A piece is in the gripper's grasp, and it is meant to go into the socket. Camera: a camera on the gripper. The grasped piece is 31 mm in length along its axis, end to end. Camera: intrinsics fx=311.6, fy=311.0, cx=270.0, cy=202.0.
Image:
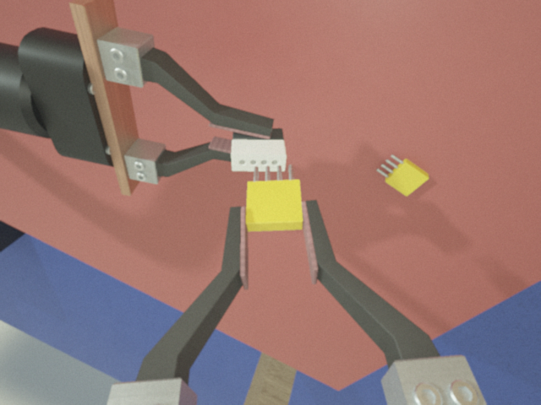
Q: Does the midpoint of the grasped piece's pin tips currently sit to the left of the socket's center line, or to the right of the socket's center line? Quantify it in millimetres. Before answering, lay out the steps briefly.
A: Tip at [273, 166], socket at [258, 162]
Gap along the axis ≈ 8.8 mm
Pushed straight in, it lands at [272, 154]
Its miss has a component of 14.2 px to the right
Scale that way ≈ 2.15 px/mm
Offset = 14.2 / 2.15 = 6.6 mm
So: 6.6 mm right

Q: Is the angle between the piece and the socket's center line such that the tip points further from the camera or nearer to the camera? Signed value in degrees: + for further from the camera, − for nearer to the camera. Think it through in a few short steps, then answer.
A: Tip at [273, 166]
30 mm back along its center line: [274, 224]
If it were straight, that would be at [277, 217]
The difference has a component of 7.1 px further from the camera
At about 1.73 px/mm, that's 7.1 / 1.73 = 4.1 mm
Its back end leans asin(4.1 / 30) = 8° that way, so its tip points nearer to the camera
So: -8

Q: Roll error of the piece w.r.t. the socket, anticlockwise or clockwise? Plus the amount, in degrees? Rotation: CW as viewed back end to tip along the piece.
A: 6° anticlockwise

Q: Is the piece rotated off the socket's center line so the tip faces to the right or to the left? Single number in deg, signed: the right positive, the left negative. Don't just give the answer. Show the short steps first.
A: Tip at [273, 166]
30 mm back along its center line: [274, 224]
If it were straight, that would be at [277, 217]
The difference has a component of 3.7 px to the left
At about 2.64 px/mm, that's 3.7 / 2.64 = 1.4 mm
Its back end leans asin(1.4 / 30) = 3° that way, so its tip points to the right
So: +3

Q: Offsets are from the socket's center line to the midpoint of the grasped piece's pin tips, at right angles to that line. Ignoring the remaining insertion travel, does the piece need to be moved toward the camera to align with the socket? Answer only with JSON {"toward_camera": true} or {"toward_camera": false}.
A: {"toward_camera": false}

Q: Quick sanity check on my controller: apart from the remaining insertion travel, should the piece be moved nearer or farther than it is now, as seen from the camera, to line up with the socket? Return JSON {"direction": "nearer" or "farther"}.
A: {"direction": "farther"}

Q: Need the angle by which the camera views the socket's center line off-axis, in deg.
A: 38

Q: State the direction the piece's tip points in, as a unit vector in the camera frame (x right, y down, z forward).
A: [-0.01, -0.80, 0.59]

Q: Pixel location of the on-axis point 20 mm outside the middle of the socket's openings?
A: [259, 192]
